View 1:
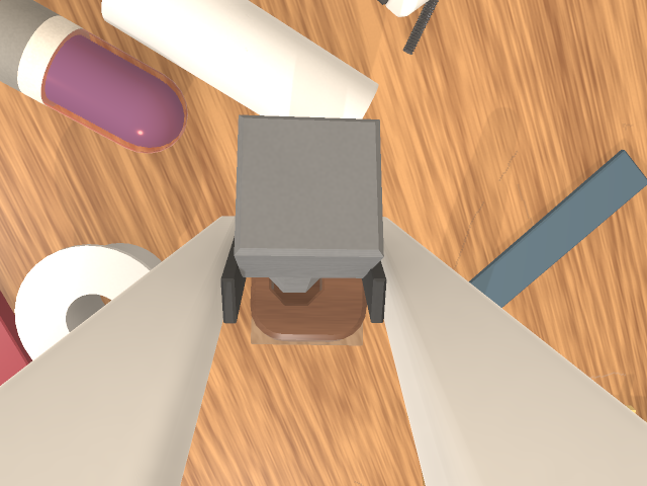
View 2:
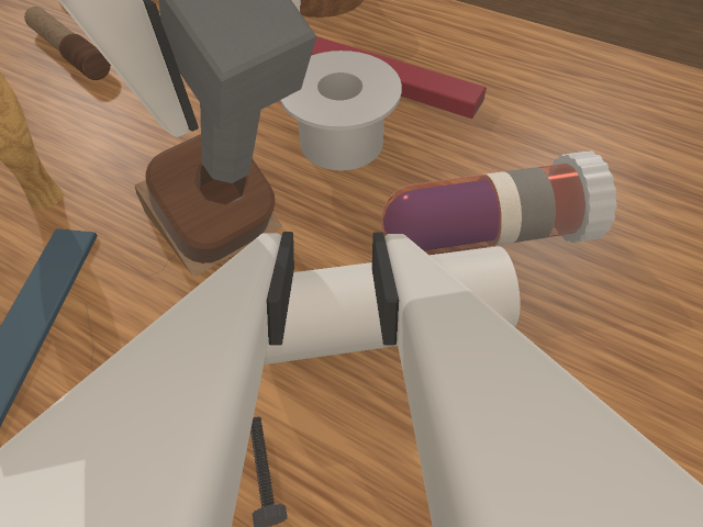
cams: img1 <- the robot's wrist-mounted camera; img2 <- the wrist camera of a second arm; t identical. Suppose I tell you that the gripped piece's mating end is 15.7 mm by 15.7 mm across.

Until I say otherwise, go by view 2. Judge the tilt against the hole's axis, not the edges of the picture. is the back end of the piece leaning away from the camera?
no
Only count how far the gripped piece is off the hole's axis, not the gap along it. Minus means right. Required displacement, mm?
1.1 mm
